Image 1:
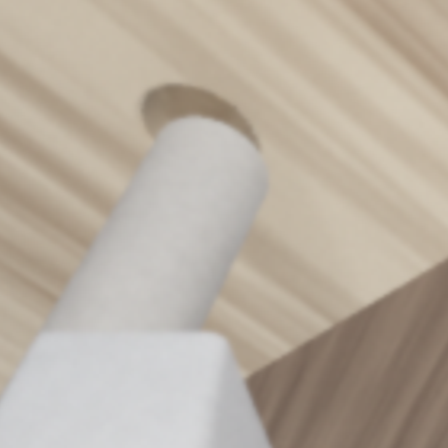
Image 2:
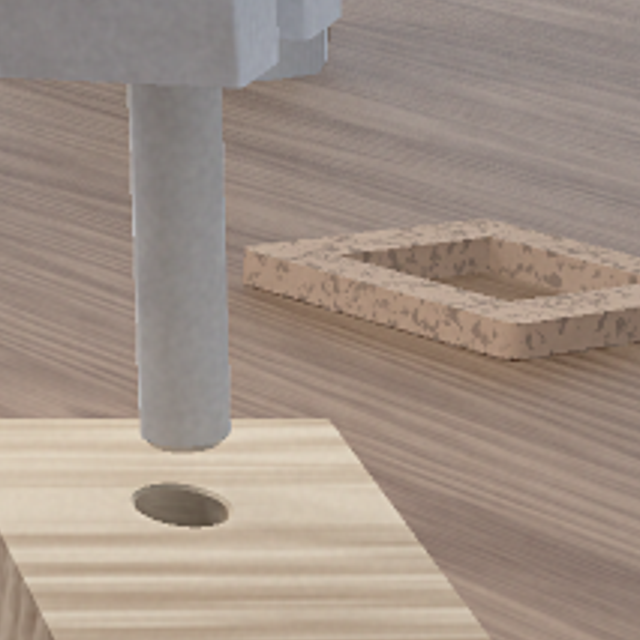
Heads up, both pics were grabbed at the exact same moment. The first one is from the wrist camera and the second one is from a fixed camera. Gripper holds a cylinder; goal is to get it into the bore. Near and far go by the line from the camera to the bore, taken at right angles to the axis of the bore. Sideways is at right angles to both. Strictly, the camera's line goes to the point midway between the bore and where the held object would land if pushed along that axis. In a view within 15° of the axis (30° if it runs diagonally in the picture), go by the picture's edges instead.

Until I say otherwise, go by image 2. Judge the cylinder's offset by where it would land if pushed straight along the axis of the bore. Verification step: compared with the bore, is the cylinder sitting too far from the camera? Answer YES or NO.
YES
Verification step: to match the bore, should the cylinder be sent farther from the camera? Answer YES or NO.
NO
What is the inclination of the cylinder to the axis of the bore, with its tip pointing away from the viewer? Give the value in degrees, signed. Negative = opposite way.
-4
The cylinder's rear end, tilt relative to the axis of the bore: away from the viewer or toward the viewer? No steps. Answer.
away
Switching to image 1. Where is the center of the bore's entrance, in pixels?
(198, 133)
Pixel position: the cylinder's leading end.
(215, 160)
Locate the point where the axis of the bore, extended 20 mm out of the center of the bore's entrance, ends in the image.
(96, 391)
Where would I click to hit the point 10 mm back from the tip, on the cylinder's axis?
(160, 262)
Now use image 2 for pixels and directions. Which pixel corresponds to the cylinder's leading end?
(185, 441)
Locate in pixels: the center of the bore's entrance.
(182, 505)
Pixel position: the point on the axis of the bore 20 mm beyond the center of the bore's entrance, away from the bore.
(219, 225)
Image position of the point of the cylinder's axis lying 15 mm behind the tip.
(178, 225)
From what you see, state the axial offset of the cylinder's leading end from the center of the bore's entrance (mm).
4
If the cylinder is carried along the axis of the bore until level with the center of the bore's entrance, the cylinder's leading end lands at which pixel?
(179, 489)
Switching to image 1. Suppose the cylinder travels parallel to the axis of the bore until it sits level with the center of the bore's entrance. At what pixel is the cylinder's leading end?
(231, 119)
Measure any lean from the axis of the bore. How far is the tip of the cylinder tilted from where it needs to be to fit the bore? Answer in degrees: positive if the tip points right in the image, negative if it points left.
+4°
